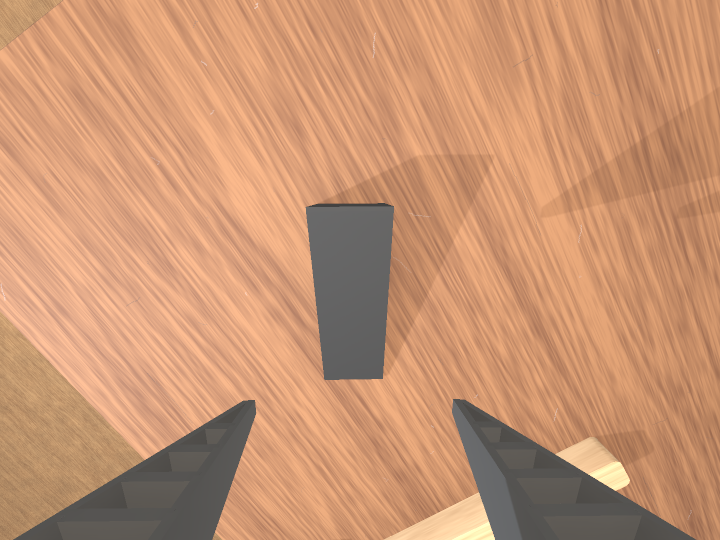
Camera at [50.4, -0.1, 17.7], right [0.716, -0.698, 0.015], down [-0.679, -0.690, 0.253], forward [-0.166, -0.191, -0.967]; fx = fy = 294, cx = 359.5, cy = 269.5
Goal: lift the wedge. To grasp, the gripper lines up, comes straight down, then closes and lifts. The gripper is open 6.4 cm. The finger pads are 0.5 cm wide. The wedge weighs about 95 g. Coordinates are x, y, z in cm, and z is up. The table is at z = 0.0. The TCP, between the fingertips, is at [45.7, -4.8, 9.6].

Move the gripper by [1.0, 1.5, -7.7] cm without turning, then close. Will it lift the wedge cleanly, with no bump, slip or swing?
Yes.

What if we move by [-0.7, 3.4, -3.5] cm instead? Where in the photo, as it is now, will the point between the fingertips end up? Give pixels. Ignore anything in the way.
[285, 309]
